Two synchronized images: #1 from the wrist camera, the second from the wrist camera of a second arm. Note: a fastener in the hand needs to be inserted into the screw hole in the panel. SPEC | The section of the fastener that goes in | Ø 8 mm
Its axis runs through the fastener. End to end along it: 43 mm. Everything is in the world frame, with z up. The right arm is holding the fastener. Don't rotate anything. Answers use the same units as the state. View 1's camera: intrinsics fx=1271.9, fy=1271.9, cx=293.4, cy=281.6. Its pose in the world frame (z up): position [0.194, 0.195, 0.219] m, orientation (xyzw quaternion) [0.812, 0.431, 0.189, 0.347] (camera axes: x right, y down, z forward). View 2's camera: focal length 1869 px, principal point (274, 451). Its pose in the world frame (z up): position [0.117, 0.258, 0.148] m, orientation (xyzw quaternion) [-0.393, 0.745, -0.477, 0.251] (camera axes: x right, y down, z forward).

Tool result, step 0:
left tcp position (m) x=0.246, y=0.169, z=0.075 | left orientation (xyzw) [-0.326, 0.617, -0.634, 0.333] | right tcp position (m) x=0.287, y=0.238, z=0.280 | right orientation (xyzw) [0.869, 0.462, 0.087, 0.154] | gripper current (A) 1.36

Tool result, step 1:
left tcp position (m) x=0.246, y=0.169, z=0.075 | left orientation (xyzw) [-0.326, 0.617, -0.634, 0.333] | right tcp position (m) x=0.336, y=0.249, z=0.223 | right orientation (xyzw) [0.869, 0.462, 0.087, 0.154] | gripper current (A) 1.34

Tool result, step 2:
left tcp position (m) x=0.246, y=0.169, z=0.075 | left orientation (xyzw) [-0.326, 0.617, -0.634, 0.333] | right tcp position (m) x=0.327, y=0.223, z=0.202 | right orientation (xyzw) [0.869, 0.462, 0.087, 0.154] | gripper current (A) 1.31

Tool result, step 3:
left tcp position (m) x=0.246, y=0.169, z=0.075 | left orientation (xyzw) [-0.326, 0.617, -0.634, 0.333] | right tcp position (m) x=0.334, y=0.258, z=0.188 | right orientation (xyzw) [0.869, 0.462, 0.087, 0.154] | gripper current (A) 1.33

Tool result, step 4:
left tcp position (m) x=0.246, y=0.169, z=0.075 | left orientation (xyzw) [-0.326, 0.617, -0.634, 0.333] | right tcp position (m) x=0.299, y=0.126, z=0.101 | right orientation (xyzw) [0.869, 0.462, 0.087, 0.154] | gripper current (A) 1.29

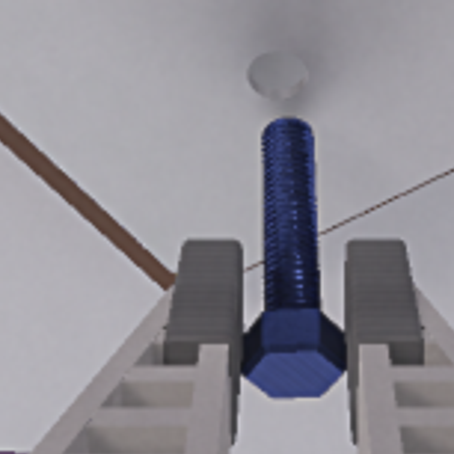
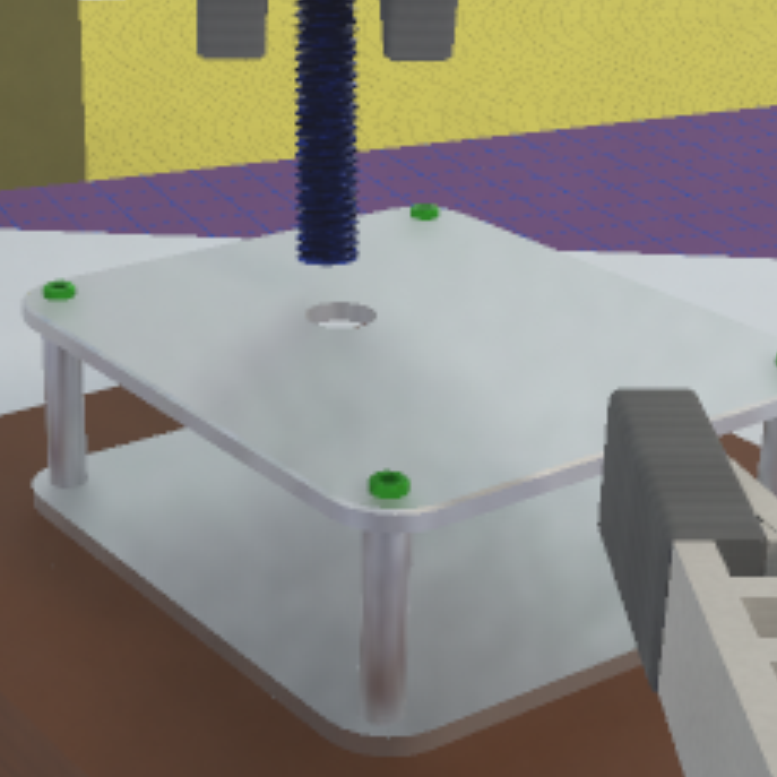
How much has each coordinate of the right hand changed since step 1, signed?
x=-0.037, y=-0.123, z=-0.122

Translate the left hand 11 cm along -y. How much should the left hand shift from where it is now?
x=0.000, y=-0.110, z=0.000
